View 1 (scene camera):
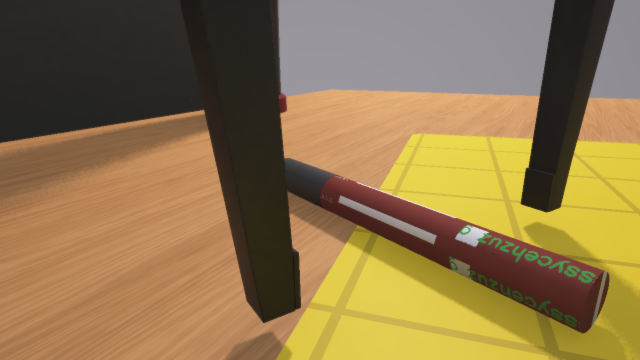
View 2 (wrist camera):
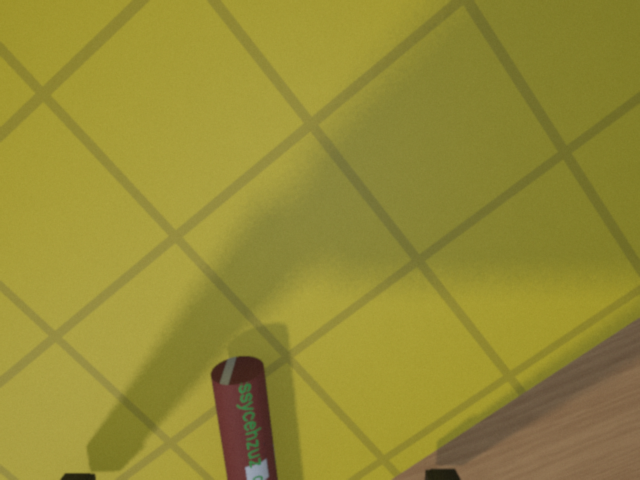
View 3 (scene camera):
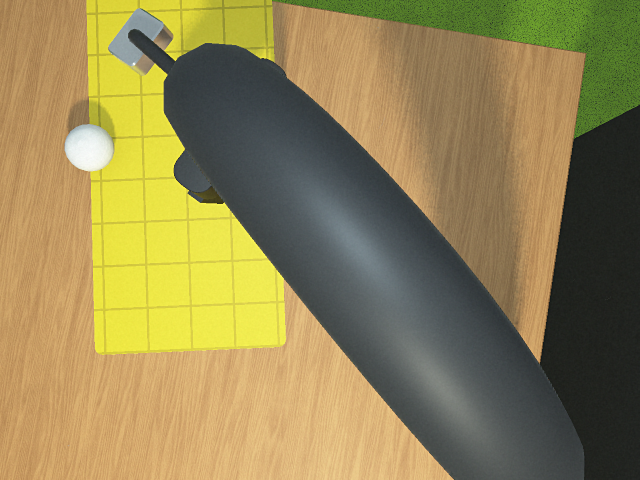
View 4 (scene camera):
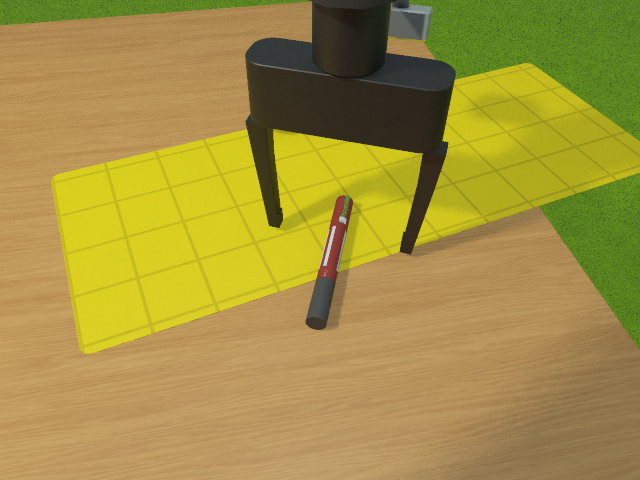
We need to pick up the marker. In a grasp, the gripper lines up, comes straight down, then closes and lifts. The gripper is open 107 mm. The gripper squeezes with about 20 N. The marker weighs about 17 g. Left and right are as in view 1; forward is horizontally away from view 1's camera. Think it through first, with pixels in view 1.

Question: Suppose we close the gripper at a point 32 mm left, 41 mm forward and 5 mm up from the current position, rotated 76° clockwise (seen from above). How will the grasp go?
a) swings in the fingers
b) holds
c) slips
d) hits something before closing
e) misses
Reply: Open fingertips: [256, 167] and [455, 225]
Their height above the table: 12 mm
Way in: a finger hits the marker at [453, 221].
Answer: d
